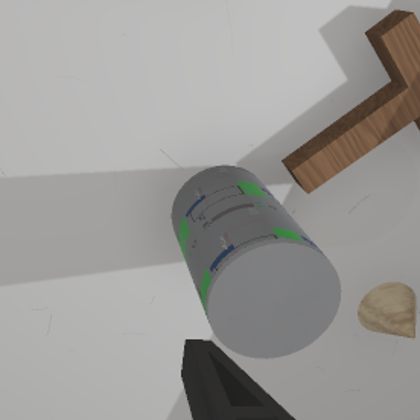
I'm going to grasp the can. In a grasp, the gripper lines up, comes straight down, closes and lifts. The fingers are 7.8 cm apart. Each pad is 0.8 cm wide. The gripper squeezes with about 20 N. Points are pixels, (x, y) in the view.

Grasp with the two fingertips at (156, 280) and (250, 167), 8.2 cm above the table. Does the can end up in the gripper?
No.
